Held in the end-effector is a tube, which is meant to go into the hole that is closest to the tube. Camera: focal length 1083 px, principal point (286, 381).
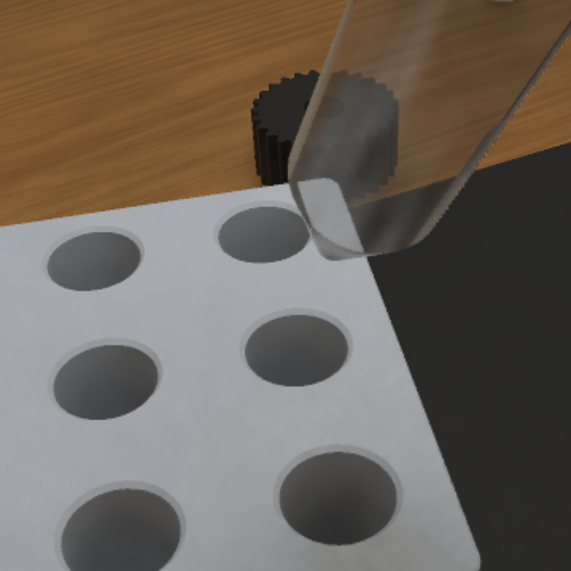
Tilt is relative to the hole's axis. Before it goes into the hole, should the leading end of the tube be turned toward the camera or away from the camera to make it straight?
toward

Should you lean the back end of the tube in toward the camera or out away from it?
away

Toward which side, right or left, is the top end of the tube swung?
right

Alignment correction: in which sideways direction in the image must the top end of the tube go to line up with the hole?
Left

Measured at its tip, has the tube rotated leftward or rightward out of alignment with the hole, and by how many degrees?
Leftward, 14.1°
